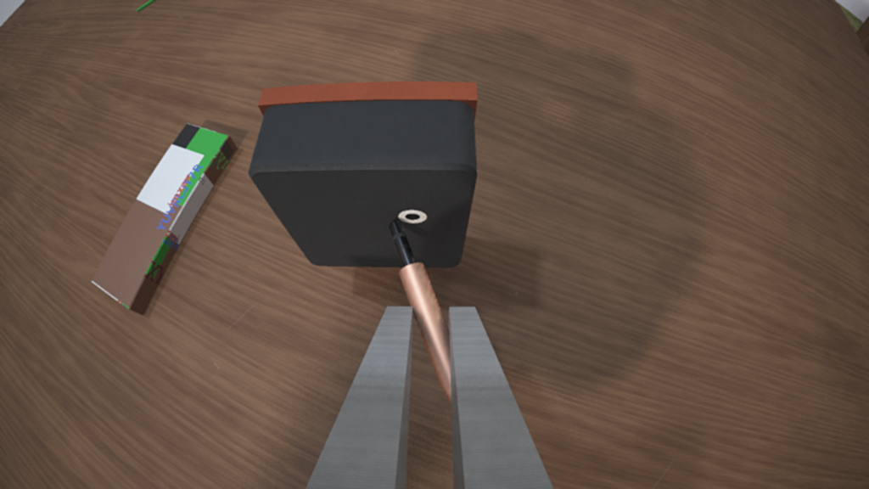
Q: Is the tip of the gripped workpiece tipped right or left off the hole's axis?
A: Left

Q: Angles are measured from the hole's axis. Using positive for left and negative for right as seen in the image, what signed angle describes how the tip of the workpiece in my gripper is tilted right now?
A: 20°

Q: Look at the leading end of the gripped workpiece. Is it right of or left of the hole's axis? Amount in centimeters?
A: Left, 0.5 cm

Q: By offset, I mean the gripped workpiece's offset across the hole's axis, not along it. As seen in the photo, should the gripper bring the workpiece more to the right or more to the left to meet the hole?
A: It should bring it more to the right.

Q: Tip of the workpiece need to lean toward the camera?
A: Yes

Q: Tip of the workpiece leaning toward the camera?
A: No

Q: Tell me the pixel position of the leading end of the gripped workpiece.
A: (394, 222)

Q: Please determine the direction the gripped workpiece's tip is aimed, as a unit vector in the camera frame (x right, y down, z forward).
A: [-0.35, -0.86, 0.38]

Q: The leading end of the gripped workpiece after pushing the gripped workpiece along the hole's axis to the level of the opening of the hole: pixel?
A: (394, 216)

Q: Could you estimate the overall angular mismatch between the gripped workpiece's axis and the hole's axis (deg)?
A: 21°
